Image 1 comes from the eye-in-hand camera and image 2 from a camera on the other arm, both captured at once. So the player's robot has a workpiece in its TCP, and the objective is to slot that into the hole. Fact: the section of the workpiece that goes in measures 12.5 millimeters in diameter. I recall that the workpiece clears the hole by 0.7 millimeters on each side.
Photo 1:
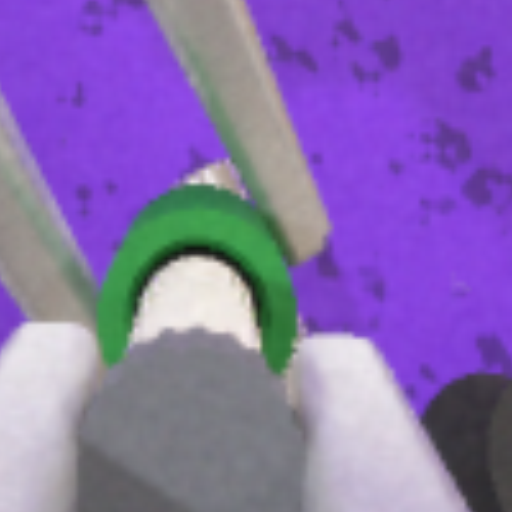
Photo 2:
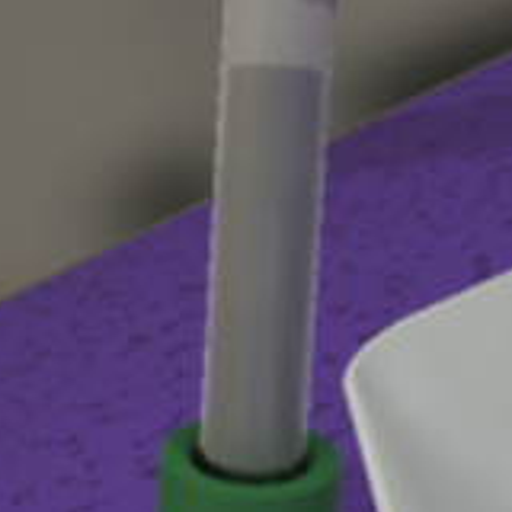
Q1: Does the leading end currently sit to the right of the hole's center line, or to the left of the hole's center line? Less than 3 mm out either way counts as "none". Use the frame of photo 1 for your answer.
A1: none
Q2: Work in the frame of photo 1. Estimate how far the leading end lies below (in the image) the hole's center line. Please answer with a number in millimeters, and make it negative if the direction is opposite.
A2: 0.2
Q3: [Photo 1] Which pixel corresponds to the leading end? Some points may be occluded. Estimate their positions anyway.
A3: (196, 319)
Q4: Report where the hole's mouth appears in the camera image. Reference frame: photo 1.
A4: (197, 317)
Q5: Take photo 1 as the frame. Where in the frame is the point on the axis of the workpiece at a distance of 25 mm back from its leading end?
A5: (194, 352)
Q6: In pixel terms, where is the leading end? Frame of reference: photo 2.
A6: (252, 452)
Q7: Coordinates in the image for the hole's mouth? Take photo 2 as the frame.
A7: (250, 453)
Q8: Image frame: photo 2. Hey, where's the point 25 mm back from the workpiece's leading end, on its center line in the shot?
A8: (265, 247)
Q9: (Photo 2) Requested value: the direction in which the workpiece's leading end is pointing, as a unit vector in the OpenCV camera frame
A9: [-0.06, 0.99, 0.12]
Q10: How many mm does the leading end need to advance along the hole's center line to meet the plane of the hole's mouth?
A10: 0.2 mm
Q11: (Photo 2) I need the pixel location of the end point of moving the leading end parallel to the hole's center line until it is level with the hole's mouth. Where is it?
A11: (252, 453)
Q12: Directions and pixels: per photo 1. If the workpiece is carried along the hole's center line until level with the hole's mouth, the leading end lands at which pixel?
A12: (196, 319)
